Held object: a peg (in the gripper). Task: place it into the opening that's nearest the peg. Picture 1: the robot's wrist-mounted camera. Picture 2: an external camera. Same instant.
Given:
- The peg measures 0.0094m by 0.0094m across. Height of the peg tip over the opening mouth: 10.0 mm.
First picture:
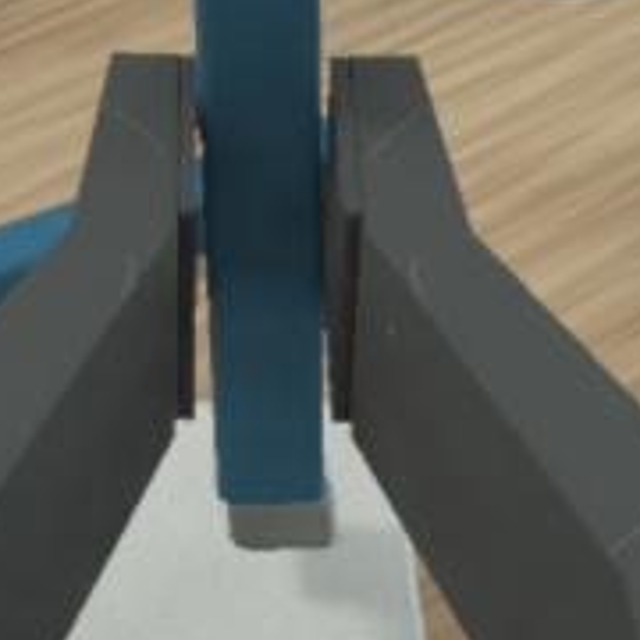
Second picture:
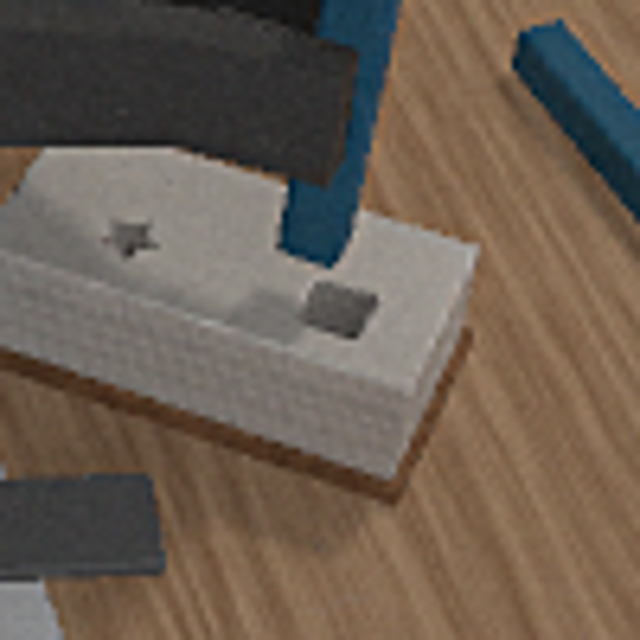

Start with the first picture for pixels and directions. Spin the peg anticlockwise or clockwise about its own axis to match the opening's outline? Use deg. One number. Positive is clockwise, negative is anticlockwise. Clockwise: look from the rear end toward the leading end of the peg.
-1
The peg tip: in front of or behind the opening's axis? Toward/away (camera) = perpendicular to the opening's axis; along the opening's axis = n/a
In front
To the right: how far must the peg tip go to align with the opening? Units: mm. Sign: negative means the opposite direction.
+1.2
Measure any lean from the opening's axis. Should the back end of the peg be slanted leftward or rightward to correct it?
It should be slanted rightward.
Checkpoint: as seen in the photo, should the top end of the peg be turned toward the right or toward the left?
right
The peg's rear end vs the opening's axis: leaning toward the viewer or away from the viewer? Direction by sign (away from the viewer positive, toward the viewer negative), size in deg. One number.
+1
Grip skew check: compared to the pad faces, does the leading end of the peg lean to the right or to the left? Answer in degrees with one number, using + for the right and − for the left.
+3
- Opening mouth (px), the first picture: x=282, y=507
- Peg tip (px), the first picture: x=269, y=467
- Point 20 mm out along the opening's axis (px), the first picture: x=284, y=340
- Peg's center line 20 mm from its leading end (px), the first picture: x=264, y=285
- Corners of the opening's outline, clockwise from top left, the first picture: x=226, y=470, x=332, y=469, x=340, y=545, x=229, y=547
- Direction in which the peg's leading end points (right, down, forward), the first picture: [0.05, 0.84, 0.54]
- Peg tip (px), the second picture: x=314, y=241
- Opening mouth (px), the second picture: x=336, y=307
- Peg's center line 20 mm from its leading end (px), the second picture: x=335, y=137
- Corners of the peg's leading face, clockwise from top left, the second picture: x=295, y=211, x=355, y=232, x=333, y=271, x=272, y=249
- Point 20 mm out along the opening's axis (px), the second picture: x=354, y=208
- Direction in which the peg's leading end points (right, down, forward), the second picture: [-0.09, 0.72, 0.69]
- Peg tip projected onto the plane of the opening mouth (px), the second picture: x=306, y=289
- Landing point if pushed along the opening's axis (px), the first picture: x=268, y=549
